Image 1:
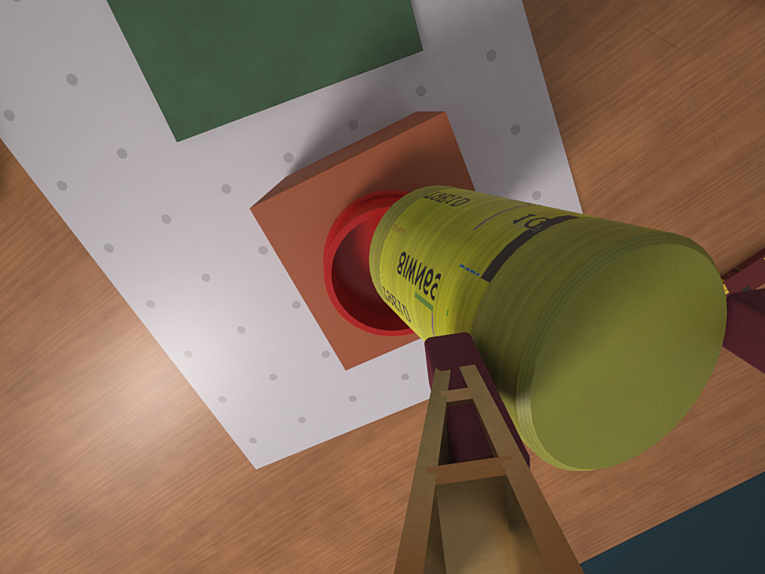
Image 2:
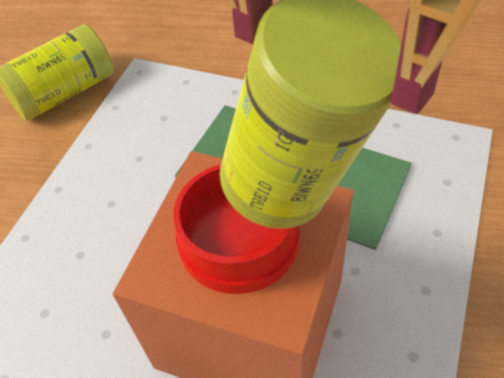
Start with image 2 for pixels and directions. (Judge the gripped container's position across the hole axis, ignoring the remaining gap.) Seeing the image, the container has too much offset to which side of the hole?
The right
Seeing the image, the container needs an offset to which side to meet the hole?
The left
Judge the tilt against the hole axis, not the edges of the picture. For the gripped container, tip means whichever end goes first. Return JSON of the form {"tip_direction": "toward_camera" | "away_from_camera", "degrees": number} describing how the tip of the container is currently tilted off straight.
{"tip_direction": "away_from_camera", "degrees": 11}
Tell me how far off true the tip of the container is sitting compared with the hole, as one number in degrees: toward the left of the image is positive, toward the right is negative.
13°
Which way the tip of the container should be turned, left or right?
It should be turned to the right.
